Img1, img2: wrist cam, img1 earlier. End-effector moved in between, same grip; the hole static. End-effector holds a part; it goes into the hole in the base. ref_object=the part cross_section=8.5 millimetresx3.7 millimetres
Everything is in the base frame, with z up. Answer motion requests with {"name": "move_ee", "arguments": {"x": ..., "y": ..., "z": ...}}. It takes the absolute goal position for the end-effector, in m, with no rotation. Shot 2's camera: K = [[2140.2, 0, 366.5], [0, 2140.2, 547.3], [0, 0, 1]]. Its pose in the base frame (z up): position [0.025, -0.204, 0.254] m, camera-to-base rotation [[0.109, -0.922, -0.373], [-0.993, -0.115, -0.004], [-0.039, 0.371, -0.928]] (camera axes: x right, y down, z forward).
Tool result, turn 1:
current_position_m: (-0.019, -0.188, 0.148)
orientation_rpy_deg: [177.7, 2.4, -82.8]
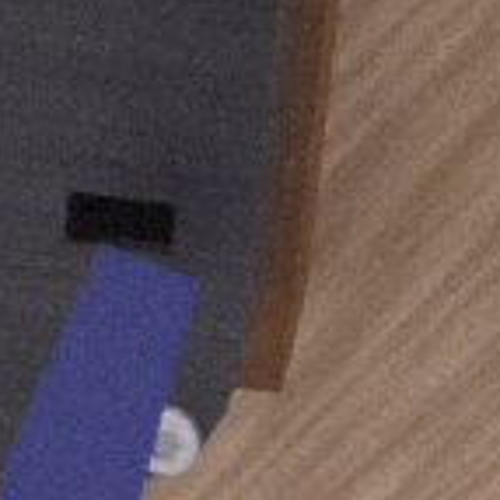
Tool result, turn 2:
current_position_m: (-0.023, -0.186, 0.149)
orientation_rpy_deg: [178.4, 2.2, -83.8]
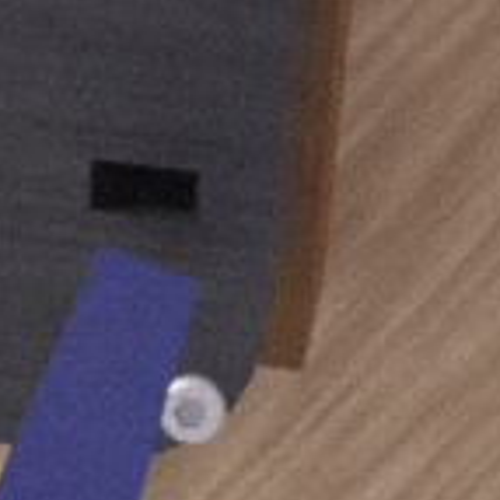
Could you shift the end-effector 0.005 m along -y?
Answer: {"name": "move_ee", "arguments": {"x": -0.023, "y": -0.191, "z": 0.149}}

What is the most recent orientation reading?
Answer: [178.4, 2.2, -83.8]

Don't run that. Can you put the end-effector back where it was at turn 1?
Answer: {"name": "move_ee", "arguments": {"x": -0.019, "y": -0.188, "z": 0.148}}
